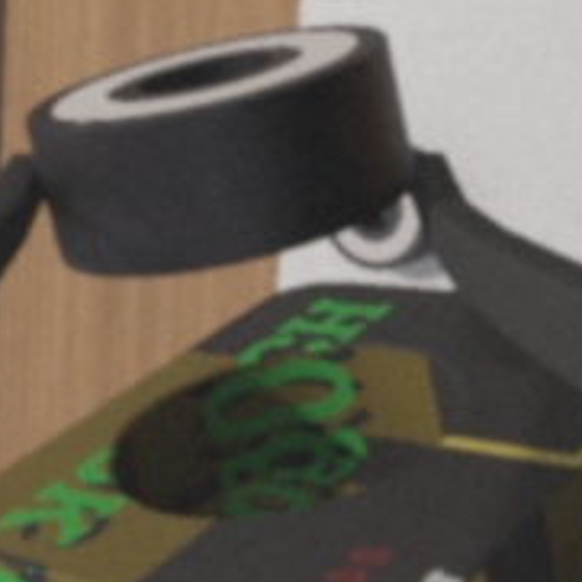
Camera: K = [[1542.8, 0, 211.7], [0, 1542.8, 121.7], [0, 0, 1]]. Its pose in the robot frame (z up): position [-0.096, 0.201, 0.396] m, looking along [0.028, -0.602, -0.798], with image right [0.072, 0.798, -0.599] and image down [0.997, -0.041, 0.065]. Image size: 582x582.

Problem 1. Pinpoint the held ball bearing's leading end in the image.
[237, 210]
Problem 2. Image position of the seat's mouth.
[284, 421]
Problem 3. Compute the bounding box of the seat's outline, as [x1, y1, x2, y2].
[111, 343, 461, 516]
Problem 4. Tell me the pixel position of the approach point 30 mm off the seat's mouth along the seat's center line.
[220, 151]
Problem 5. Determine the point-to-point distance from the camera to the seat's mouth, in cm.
16.4 cm
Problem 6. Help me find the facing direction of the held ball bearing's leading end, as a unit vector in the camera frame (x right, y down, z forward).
[0.23, 0.95, 0.20]
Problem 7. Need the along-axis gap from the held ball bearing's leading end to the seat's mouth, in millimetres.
24
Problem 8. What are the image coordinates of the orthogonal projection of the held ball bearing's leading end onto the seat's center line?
[234, 211]
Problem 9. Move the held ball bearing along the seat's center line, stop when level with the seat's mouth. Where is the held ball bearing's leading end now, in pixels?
[287, 420]
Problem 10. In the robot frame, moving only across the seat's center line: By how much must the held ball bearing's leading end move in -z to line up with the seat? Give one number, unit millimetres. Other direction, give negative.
0
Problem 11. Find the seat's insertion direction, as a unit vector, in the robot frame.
[0.97, 0.00, -0.26]
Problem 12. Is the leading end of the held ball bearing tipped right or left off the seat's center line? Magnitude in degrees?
0°
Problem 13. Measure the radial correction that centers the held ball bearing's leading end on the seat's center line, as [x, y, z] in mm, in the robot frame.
[0.0, -0.3, 0.2]
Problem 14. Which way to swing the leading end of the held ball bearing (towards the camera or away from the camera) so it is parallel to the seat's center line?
away
